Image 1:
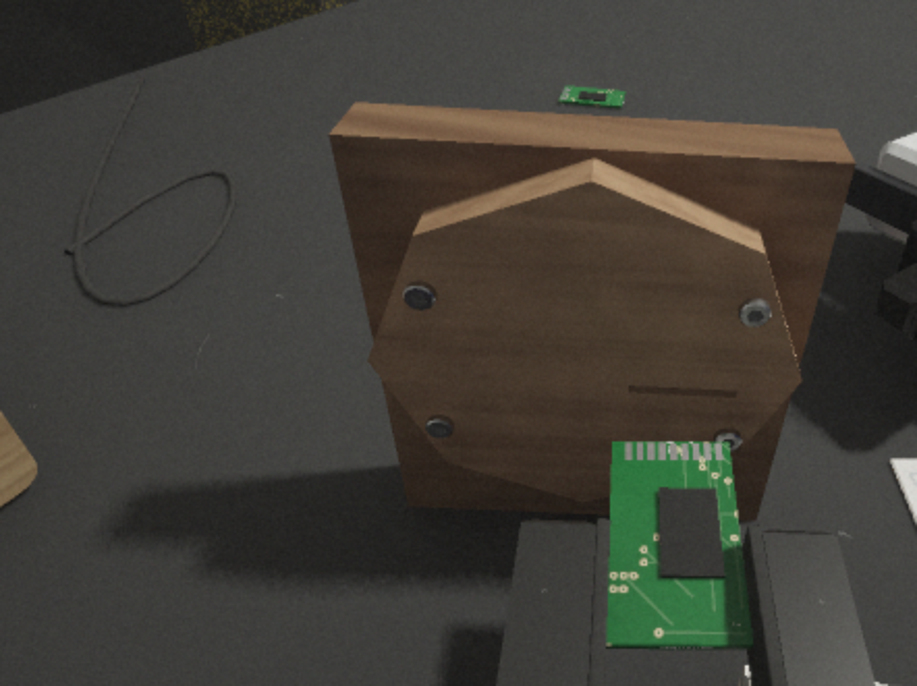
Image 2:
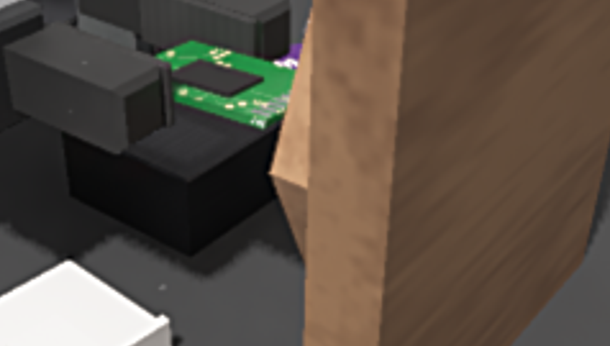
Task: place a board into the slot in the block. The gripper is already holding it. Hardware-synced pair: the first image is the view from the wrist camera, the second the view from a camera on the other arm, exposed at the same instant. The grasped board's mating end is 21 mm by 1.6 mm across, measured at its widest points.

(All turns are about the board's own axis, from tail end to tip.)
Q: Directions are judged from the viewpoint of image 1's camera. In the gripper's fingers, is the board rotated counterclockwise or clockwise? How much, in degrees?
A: 4° counterclockwise
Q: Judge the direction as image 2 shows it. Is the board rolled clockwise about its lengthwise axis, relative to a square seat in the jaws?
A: Yes
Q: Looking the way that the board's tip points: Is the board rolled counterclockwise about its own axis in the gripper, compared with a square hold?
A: Yes
